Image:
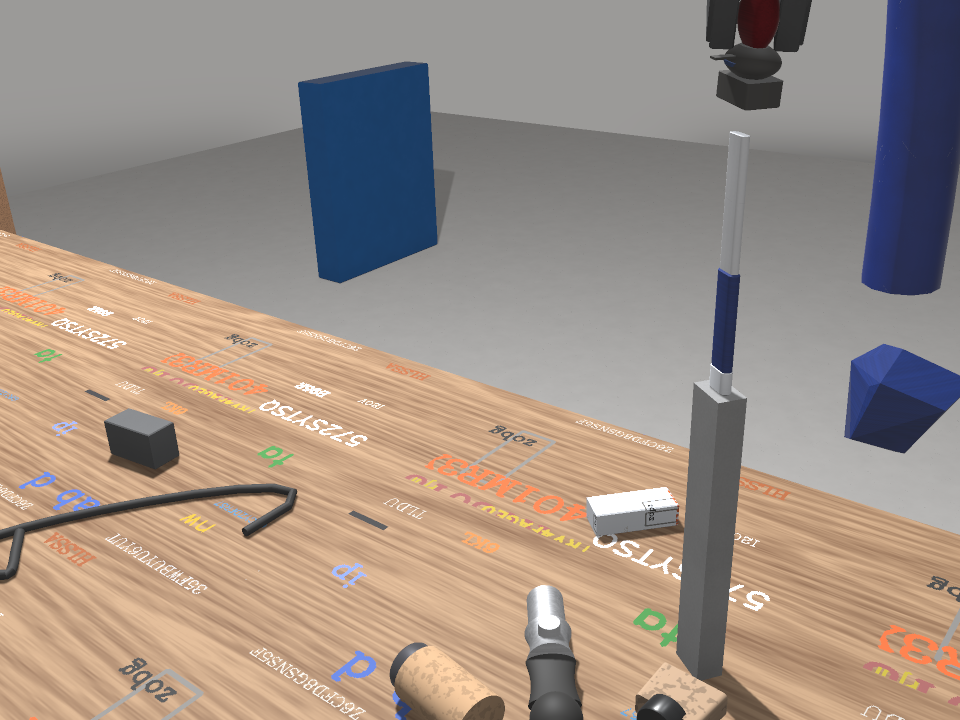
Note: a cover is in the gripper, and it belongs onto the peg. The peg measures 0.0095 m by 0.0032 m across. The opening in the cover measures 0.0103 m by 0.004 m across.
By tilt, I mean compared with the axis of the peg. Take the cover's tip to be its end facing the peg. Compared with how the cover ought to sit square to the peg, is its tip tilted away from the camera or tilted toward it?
Away from the camera
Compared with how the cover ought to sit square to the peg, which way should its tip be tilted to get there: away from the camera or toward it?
Toward it
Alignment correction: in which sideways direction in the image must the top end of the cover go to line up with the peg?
Left
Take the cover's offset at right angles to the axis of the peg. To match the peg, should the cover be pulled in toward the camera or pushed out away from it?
Pulled in
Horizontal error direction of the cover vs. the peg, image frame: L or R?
R
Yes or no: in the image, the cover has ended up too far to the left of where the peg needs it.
No
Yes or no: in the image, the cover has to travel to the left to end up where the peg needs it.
Yes
